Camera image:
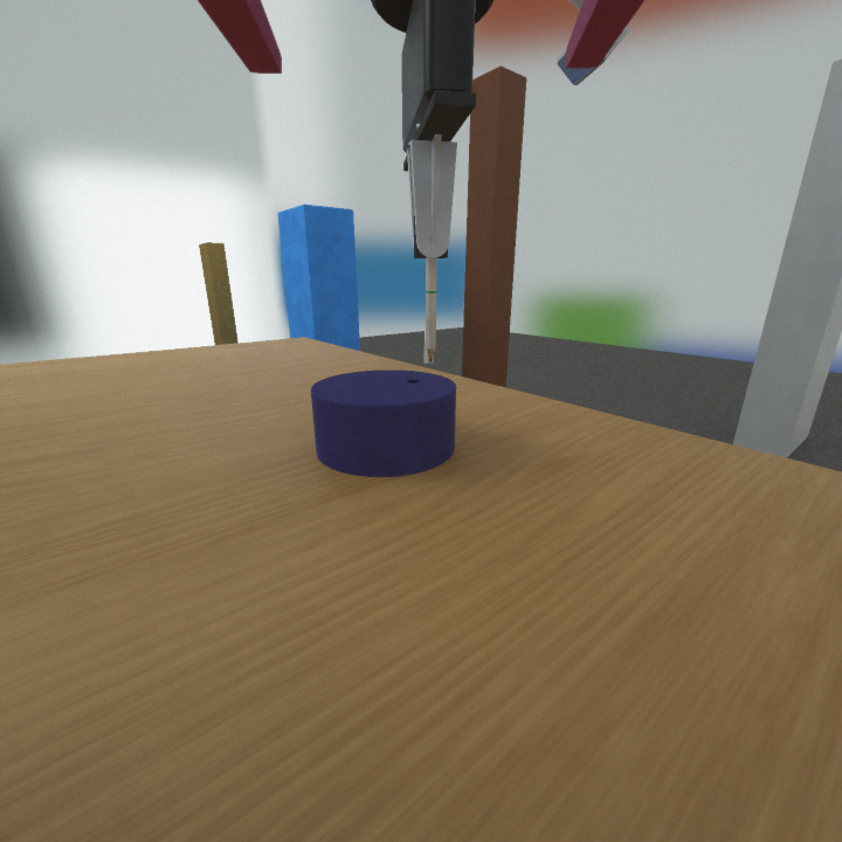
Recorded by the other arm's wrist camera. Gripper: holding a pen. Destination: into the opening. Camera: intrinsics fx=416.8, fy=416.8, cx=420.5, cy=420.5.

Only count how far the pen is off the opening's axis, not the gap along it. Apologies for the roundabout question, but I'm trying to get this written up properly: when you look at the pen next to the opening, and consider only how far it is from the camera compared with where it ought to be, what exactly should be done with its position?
Move it closer to the camera
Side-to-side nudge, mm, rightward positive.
-11.8 mm
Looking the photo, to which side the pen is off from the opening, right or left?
Right
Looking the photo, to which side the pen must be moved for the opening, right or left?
Left
